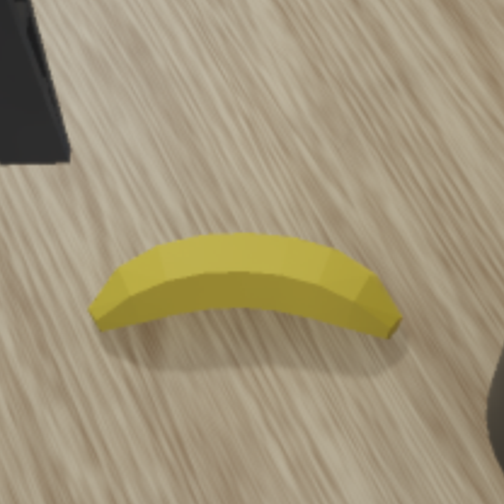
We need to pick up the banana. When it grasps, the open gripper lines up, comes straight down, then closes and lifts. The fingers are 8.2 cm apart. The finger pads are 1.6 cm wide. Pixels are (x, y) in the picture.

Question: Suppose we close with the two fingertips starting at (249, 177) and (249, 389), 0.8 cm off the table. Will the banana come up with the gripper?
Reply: Yes.
